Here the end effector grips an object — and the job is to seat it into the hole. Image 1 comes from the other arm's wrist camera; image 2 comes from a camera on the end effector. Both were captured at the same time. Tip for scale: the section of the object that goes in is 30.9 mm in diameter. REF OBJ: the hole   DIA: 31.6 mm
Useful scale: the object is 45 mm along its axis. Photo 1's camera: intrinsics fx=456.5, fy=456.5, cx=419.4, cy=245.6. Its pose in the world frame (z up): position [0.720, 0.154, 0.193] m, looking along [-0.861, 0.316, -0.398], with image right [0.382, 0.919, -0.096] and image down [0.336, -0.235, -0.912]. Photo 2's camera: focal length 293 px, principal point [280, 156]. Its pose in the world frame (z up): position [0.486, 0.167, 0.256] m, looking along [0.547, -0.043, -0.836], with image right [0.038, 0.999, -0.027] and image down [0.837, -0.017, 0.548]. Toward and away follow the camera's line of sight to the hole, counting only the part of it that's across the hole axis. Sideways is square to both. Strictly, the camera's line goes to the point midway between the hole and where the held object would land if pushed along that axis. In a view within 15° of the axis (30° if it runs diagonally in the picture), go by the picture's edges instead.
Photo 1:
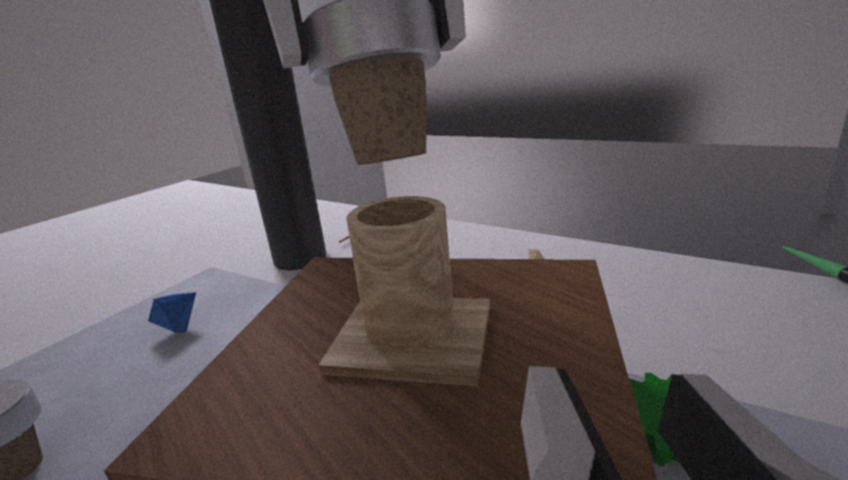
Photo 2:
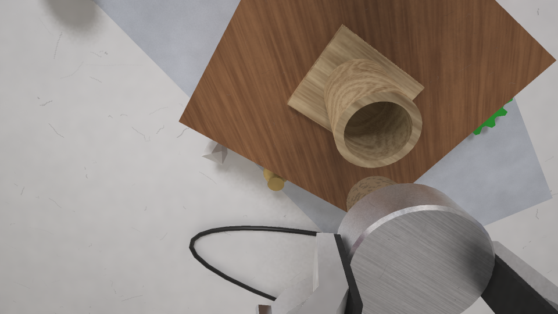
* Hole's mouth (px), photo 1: [395, 211]
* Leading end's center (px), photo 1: [392, 159]
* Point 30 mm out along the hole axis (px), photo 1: [386, 136]
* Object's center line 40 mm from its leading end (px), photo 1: [370, 35]
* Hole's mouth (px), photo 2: [377, 132]
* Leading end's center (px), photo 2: [373, 201]
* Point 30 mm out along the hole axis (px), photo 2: [397, 170]
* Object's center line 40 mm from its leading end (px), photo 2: [412, 261]
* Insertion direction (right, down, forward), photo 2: [0.03, -0.55, 0.84]
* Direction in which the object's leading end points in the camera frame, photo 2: [0.01, -0.32, 0.95]
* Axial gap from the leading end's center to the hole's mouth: 25.7 mm
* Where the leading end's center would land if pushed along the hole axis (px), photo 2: [361, 167]
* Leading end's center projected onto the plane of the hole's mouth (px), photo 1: [400, 229]
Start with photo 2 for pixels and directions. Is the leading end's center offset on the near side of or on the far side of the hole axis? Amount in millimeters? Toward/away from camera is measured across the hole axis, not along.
Far side, 15.3 mm
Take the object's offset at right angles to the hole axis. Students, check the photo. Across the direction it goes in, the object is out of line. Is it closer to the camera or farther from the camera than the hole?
Farther
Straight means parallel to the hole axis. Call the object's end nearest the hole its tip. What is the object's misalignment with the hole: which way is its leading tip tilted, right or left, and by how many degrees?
Left, 7.6 degrees
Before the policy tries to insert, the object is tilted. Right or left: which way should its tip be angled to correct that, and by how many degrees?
Right, 7.6 degrees
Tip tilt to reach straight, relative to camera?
12.6° toward the camera.
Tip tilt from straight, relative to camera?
12.6° away from the camera.
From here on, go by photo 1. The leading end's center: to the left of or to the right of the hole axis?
Right
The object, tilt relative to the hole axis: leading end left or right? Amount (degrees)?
Right, 3.0°
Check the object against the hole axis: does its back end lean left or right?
Left
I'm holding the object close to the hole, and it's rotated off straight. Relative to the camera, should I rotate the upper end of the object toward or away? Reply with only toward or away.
toward
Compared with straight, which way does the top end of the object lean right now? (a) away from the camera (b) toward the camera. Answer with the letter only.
a
